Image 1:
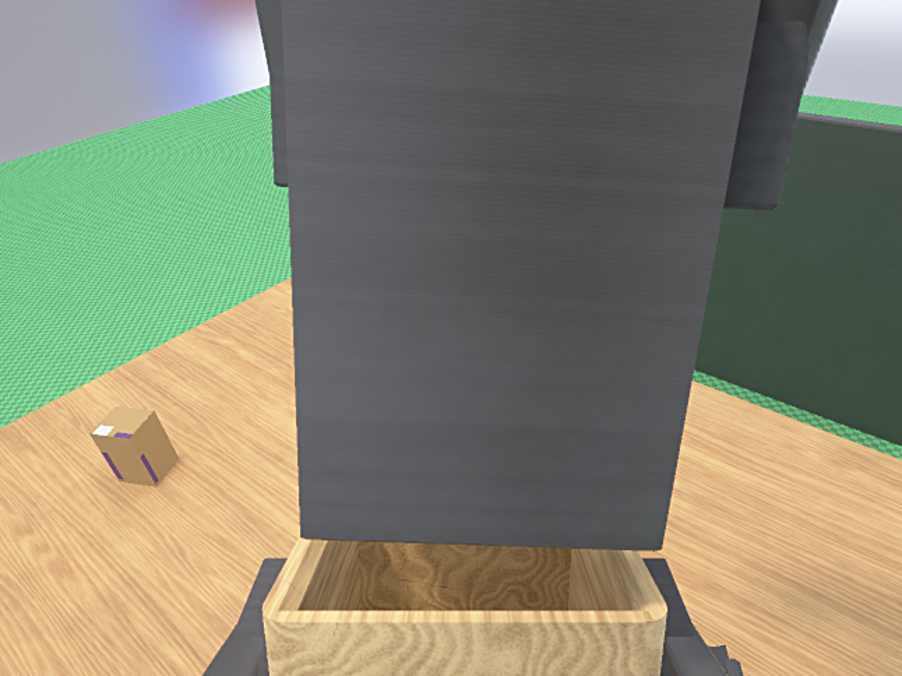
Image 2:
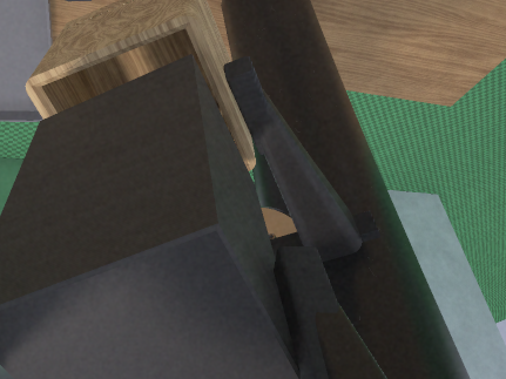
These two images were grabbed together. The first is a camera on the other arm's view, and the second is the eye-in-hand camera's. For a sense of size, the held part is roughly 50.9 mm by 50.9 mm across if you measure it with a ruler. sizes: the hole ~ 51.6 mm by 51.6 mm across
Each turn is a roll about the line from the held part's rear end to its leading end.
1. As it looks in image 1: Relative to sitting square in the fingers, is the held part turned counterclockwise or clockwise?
Counterclockwise
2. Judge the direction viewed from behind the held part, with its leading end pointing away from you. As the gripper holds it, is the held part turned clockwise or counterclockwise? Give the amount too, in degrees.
27.1 deg counterclockwise
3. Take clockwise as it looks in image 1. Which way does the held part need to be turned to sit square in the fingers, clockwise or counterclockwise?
Clockwise
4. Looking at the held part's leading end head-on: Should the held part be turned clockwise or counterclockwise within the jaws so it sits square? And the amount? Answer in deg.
27.1 deg counterclockwise
